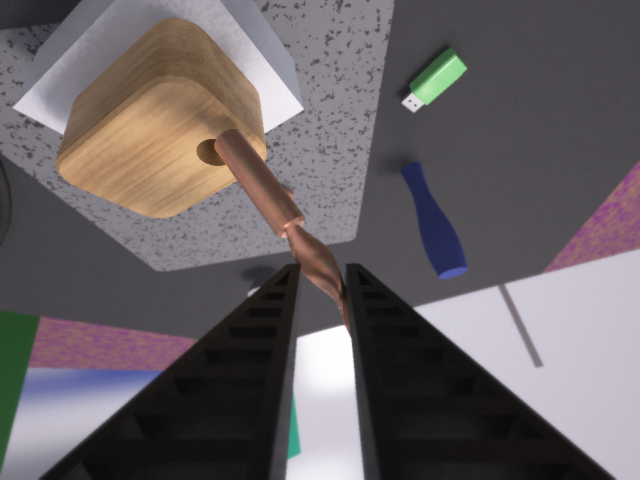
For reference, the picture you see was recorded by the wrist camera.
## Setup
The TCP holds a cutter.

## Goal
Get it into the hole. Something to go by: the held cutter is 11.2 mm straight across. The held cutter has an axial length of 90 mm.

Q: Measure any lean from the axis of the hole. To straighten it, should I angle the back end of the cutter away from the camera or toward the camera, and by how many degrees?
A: Toward the camera, 5.8 degrees

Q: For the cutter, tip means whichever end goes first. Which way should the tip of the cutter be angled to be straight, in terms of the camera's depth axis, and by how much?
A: Away from the camera, 5.8°

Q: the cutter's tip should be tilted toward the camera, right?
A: no

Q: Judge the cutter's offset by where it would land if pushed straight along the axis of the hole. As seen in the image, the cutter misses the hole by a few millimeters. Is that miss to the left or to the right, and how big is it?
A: To the right, 4.1 mm

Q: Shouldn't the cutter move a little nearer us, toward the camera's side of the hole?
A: No

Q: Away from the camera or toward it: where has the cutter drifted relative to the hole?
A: Toward it

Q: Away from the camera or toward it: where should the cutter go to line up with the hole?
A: Away from it

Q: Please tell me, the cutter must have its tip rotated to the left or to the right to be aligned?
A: To the right.
